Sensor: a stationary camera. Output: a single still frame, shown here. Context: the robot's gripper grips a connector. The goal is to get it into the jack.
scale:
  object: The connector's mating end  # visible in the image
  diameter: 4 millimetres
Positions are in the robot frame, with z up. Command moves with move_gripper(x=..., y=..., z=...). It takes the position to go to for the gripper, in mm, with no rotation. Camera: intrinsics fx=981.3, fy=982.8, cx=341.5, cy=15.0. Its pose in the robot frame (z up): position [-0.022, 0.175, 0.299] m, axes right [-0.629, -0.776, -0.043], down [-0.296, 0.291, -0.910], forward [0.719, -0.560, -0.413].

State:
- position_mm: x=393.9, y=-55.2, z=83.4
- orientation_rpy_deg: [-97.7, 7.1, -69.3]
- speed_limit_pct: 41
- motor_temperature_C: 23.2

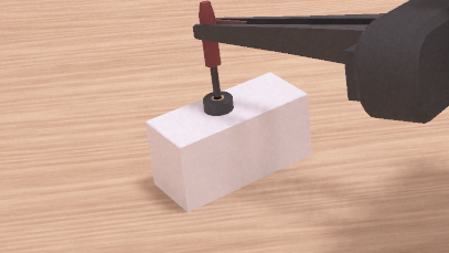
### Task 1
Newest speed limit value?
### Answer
41%

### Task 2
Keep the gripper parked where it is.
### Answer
move_gripper(x=393.9, y=-55.2, z=83.4)
